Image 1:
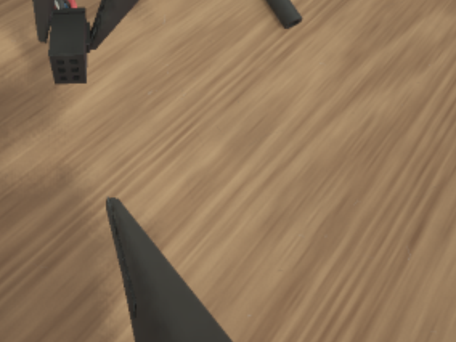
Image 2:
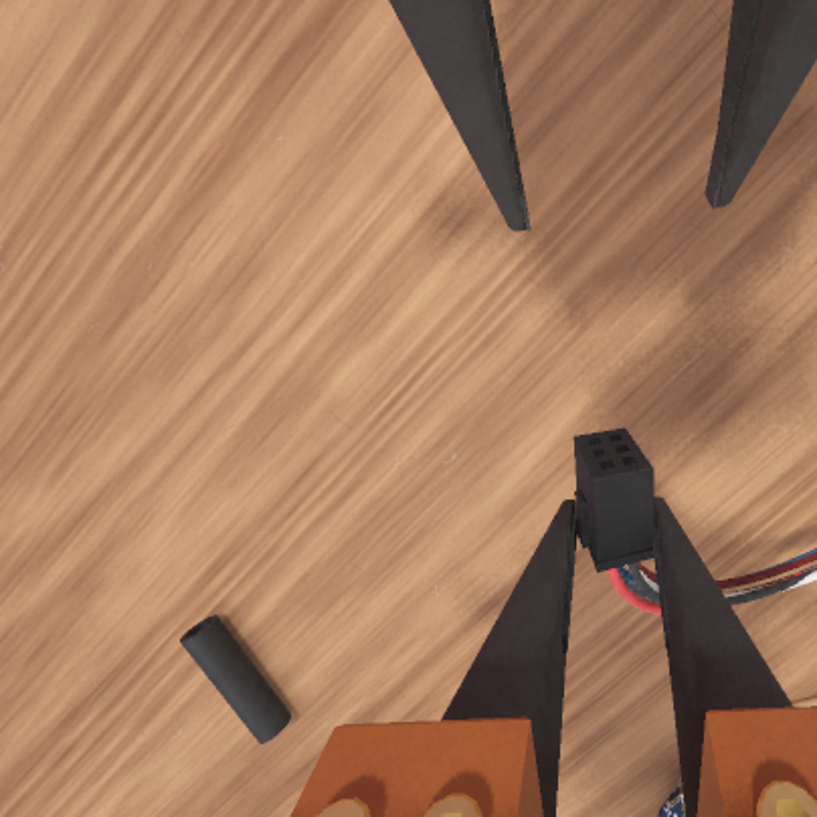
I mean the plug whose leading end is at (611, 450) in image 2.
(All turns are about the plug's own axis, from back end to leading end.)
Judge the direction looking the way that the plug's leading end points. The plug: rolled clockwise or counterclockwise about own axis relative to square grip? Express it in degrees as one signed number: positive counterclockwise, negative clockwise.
-16
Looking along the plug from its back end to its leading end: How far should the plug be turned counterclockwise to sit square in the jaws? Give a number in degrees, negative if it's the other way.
16
